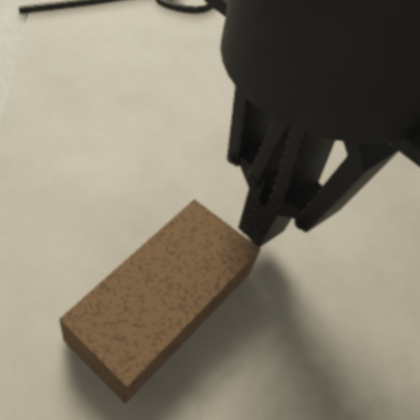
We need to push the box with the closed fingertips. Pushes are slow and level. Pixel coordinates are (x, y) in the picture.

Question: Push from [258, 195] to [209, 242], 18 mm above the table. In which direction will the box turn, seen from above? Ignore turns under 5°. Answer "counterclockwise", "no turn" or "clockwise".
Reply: no turn
